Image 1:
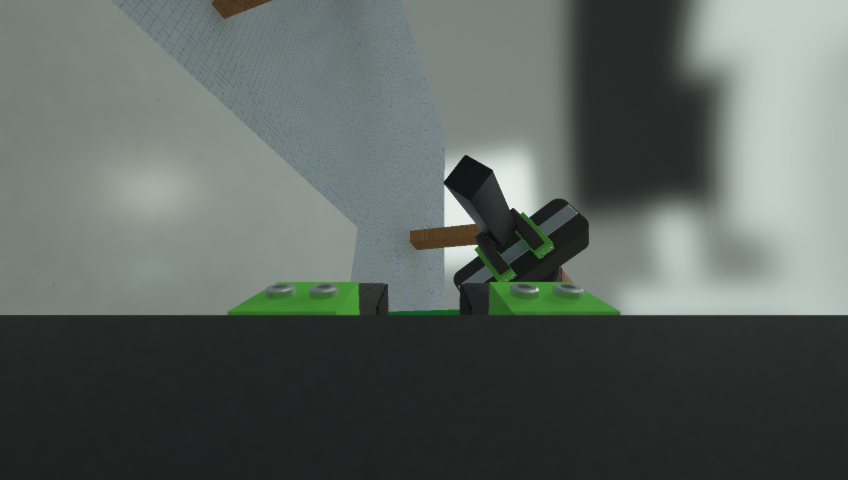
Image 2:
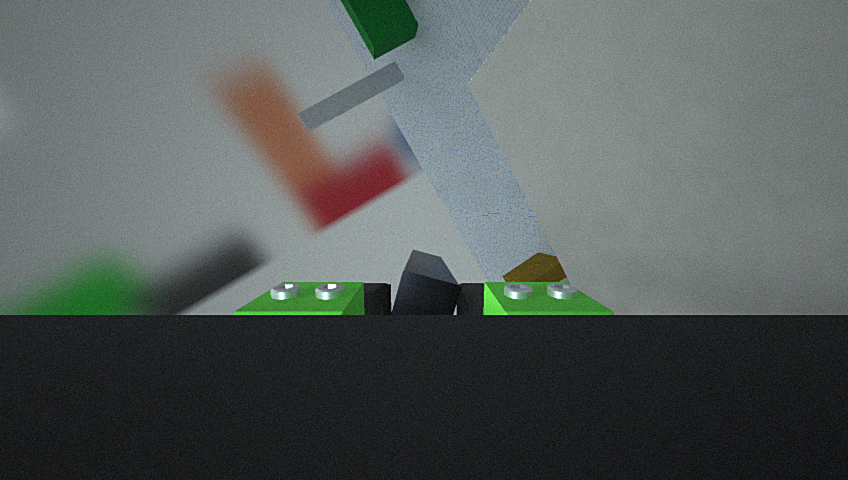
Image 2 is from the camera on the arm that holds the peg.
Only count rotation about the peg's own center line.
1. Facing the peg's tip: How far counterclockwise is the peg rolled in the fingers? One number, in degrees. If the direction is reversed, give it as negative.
+15
